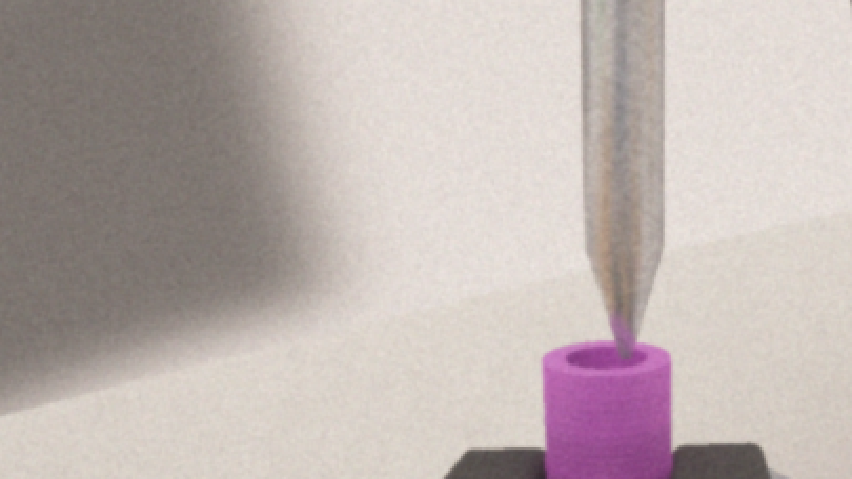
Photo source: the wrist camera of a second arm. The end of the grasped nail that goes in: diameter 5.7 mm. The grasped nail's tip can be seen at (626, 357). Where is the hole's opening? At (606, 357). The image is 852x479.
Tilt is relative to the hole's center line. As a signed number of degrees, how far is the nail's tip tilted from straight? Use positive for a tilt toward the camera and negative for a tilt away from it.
-6°
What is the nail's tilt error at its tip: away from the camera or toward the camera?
The tip is off by 6° away from the camera.
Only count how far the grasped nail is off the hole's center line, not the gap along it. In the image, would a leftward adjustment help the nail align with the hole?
Yes
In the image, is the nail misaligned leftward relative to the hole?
No
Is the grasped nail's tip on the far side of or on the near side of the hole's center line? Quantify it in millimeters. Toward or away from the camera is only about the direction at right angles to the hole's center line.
near side, 0.8 mm
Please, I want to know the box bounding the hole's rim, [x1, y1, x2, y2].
[564, 346, 648, 369]
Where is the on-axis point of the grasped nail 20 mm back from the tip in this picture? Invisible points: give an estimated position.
(622, 85)
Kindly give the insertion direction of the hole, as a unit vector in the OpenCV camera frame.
[0.00, 0.96, 0.26]
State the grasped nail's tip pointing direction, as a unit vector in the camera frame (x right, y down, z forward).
[-0.01, 0.93, 0.36]
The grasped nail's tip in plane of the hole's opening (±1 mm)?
yes
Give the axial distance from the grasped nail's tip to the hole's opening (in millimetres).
0.2 mm
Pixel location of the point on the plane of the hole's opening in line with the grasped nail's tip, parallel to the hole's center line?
(626, 360)
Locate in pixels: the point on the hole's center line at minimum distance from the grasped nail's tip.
(606, 354)
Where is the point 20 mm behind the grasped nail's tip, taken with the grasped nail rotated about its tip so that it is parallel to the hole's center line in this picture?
(621, 83)
